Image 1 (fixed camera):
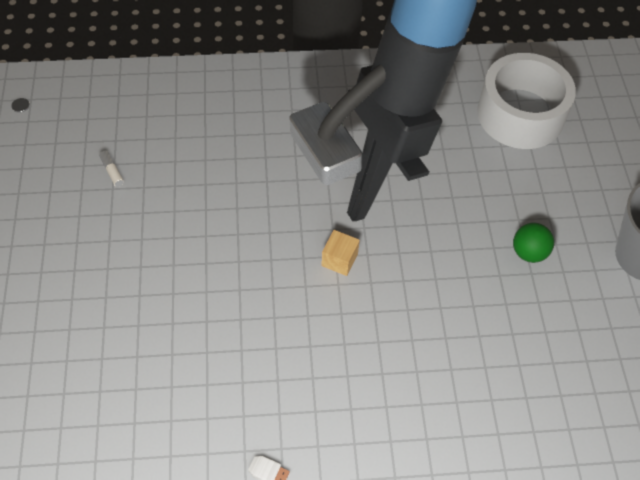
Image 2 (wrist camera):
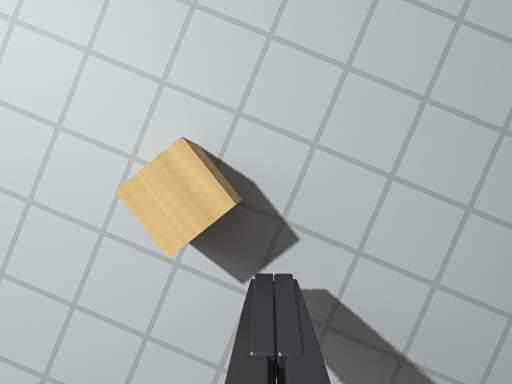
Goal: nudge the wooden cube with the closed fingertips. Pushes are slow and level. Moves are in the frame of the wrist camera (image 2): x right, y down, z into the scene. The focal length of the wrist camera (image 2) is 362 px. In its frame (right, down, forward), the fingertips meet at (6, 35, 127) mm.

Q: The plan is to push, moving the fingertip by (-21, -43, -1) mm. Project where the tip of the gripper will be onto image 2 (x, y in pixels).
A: (214, 170)

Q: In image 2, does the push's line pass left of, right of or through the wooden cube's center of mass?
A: Right of it

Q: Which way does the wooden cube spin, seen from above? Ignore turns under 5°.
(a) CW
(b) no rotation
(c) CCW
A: c
